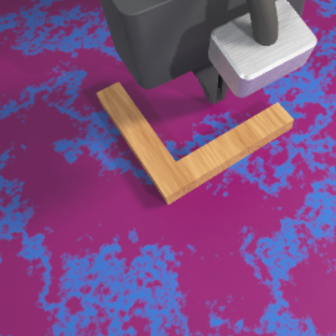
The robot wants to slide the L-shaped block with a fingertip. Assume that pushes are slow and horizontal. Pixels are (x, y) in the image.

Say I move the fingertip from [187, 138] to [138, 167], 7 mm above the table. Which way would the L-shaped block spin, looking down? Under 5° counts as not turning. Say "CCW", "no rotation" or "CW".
no rotation
